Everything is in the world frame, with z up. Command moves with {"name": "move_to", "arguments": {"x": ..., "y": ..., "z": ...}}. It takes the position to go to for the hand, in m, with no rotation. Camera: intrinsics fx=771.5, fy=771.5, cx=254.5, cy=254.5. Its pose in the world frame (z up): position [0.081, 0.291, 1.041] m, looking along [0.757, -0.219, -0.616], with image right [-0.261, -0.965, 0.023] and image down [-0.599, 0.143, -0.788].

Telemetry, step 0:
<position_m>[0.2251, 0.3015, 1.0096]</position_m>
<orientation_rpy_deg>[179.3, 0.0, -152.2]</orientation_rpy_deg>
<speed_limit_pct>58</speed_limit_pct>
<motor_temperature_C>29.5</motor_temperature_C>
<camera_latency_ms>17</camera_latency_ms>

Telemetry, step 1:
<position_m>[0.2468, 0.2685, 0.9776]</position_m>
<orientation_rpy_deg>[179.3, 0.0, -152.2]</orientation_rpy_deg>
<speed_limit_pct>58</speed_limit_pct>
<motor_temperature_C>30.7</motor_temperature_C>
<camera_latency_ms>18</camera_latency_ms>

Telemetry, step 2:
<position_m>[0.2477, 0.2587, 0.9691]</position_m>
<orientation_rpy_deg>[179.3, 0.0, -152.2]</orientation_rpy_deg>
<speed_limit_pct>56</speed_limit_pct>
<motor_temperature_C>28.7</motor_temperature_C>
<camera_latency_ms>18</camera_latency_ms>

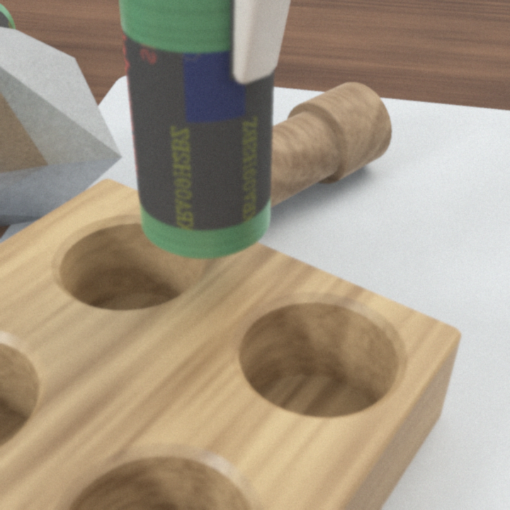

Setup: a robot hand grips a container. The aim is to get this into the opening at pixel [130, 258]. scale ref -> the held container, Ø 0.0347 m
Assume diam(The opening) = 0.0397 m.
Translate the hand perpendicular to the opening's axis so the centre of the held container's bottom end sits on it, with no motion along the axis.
{"name": "move_to", "arguments": {"x": 0.2541, "y": 0.2794, "z": 0.9691}}
